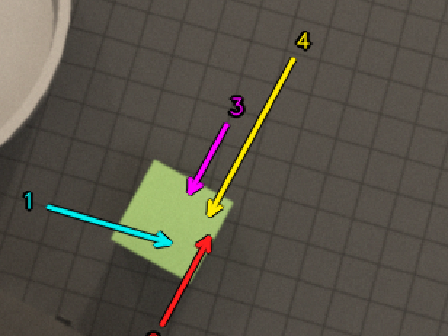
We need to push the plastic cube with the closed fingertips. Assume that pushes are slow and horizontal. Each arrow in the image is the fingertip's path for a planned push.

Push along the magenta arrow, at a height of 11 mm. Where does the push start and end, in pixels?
From [226, 125] to [190, 192]

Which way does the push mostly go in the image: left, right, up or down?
down

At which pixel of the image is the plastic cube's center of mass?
[174, 221]

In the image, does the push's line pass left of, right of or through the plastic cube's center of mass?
Through it

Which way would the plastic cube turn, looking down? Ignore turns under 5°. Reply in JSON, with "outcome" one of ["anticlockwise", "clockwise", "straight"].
{"outcome": "straight"}
